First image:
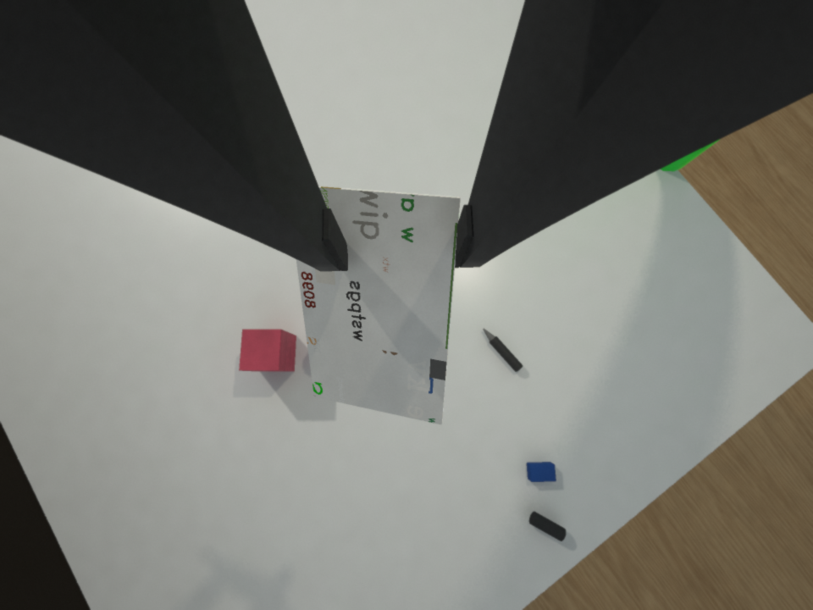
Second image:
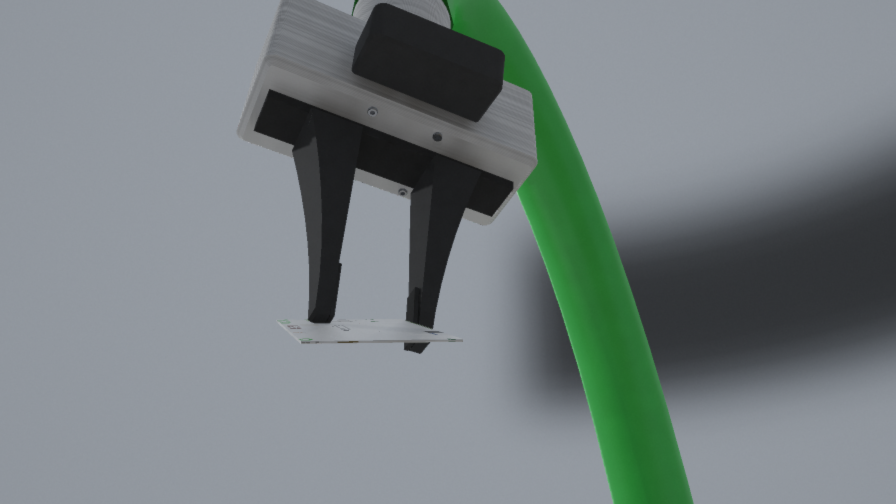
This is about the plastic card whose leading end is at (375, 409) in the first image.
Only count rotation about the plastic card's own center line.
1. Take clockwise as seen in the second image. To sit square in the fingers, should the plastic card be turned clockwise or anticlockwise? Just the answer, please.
clockwise
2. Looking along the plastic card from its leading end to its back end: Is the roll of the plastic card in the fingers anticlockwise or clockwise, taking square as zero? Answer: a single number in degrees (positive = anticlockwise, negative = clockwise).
16.6
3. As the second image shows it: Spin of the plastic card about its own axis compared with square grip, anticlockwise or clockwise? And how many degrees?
anticlockwise, 16.6°
